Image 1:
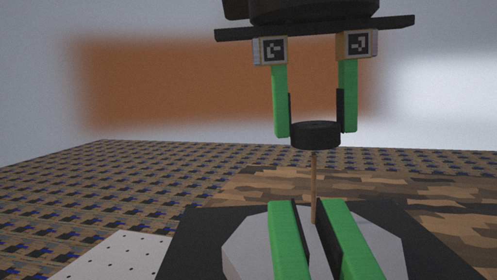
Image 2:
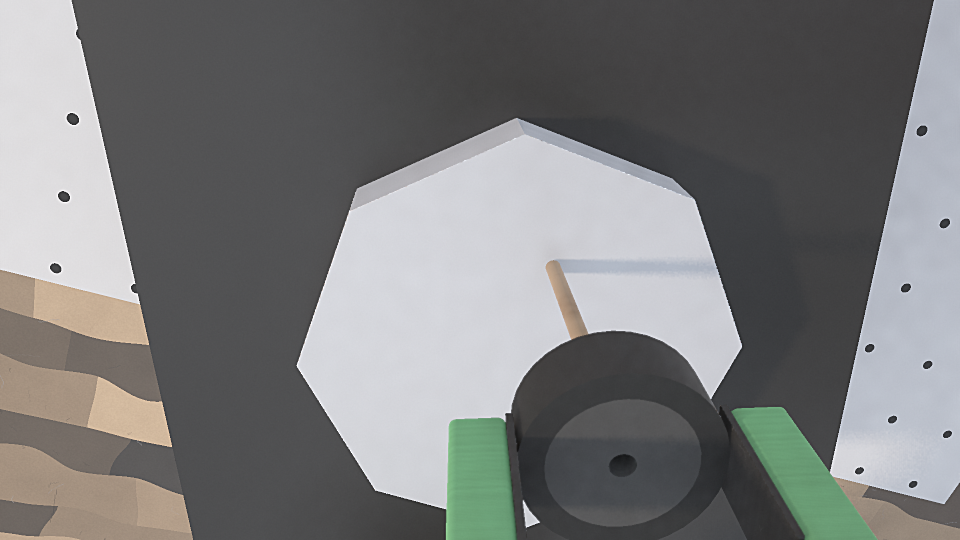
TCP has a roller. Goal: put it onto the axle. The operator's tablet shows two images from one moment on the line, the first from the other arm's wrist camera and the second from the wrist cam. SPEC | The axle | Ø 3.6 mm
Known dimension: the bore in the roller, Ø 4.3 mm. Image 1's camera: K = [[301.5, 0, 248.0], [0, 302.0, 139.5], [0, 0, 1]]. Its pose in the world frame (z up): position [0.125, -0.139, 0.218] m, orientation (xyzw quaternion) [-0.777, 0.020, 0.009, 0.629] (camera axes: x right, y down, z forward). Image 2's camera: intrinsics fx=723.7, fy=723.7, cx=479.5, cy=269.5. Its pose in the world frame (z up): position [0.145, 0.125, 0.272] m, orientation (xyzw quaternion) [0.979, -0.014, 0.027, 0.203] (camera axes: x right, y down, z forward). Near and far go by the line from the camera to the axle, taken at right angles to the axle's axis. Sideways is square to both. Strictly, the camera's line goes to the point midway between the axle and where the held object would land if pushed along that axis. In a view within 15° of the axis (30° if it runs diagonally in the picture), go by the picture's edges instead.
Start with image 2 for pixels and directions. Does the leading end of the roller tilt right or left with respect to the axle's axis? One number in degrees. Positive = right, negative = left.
1.8
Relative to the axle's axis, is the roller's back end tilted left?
Yes
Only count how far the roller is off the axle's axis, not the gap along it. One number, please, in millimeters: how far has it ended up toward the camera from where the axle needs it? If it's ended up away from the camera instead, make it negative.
-2 mm
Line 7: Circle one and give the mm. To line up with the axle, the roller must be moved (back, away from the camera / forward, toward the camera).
Forward, toward the camera, 2 mm
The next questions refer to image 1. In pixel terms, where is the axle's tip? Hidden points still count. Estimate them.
x=313, y=153
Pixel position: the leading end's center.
x=315, y=144
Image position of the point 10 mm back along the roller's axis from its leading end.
x=314, y=129
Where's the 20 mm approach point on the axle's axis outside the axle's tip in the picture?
x=314, y=123
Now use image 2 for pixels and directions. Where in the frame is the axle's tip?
x=596, y=380
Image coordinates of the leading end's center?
x=606, y=413
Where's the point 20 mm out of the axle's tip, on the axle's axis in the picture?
x=624, y=453
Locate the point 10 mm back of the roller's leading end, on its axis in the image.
x=618, y=450
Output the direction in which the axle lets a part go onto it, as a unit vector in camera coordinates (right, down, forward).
[-0.06, -0.40, 0.92]
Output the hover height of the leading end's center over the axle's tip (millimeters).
7
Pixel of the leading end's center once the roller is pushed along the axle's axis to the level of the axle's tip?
x=598, y=392
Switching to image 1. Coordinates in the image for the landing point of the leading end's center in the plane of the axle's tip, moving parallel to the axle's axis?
x=315, y=154
